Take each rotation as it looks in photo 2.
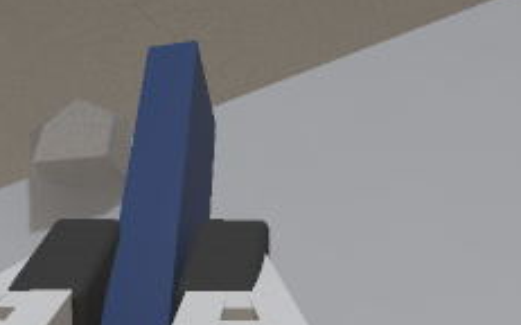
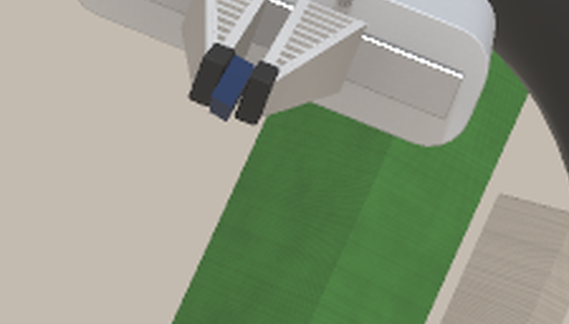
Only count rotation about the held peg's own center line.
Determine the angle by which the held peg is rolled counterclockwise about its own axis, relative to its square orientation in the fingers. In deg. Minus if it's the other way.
-8
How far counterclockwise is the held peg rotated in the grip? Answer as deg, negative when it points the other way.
-8
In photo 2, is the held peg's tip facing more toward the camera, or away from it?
toward
